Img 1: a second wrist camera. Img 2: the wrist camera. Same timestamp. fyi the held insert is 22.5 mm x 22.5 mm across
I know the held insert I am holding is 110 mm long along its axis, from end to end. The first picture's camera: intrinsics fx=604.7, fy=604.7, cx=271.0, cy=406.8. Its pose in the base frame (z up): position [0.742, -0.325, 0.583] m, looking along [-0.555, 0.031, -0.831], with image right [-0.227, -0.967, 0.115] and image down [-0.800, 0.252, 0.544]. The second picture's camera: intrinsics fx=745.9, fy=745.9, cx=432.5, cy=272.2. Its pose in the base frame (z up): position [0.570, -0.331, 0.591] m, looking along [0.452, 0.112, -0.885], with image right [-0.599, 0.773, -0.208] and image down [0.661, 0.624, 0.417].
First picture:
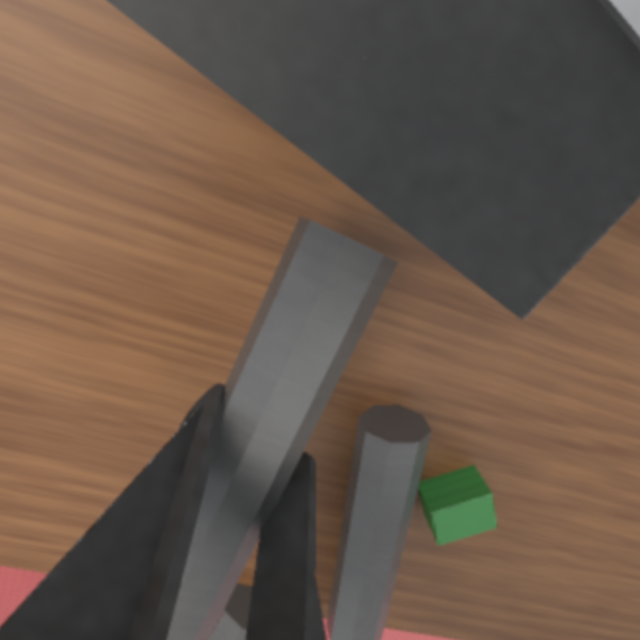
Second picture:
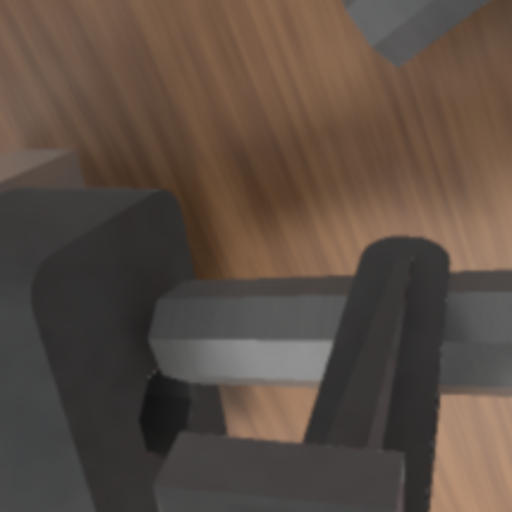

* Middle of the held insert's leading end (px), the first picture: (348, 238)
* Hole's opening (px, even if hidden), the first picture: (295, 134)
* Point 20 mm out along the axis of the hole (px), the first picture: (239, 217)
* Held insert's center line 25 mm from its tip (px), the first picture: (301, 339)
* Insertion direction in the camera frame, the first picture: [0.58, -0.72, -0.39]
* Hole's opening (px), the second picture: (169, 408)
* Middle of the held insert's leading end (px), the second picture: (188, 332)
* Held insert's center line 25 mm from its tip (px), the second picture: (273, 332)
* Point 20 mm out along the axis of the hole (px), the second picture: (242, 414)
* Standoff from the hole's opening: 10.3 mm
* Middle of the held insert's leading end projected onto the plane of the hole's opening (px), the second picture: (149, 329)
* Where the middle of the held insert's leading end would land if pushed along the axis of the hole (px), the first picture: (378, 199)
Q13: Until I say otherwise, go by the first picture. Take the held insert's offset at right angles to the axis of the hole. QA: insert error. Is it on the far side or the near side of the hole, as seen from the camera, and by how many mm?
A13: Far side, 6.2 mm
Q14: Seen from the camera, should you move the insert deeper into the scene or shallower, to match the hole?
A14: Shallower
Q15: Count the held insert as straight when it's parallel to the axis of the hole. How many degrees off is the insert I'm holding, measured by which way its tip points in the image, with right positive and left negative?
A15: -12°
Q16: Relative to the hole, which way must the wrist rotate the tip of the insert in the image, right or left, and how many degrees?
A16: Right, 12 degrees
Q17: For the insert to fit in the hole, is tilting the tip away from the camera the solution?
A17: No
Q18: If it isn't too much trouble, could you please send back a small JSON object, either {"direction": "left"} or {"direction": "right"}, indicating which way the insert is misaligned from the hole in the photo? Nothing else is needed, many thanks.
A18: {"direction": "right"}
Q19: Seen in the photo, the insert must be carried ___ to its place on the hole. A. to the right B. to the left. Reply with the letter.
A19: B
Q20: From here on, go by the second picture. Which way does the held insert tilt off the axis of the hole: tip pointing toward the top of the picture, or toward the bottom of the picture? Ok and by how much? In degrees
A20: 1° down
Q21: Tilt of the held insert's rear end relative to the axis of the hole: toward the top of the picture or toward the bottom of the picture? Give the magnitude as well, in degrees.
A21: 1° up
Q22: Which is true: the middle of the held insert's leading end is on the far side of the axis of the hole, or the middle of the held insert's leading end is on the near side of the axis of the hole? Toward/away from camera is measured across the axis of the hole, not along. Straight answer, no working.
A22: Near side
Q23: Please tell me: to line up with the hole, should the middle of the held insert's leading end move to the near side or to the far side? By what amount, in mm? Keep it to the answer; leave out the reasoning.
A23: 13.2 mm to the far side
